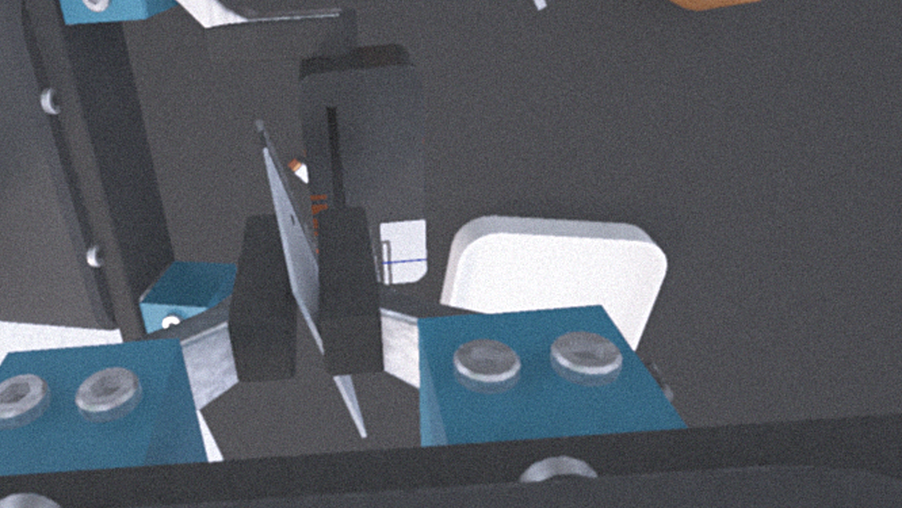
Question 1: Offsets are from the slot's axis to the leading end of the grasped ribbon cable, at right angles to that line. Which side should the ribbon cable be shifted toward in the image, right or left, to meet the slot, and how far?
Right, 9 mm
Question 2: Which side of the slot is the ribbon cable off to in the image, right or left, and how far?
Left, 9 mm
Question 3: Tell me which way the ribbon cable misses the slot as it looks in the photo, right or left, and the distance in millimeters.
Left, 9 millimeters
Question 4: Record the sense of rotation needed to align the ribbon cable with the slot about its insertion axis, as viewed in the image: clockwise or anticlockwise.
clockwise
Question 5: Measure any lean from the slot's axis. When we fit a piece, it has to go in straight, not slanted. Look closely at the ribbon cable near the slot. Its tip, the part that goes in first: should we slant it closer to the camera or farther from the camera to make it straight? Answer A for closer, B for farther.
B
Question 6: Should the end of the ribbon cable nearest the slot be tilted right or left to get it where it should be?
right
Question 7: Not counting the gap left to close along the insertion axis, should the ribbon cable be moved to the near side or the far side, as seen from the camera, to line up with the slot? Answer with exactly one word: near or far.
far
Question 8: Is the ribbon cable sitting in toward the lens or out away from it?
in
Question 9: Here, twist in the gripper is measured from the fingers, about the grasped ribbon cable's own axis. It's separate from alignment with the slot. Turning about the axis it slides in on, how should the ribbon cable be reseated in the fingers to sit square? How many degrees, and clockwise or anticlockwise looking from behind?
13 degrees clockwise
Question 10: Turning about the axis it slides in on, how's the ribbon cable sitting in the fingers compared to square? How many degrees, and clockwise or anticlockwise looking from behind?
13 degrees anticlockwise
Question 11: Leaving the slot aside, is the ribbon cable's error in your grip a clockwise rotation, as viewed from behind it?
No
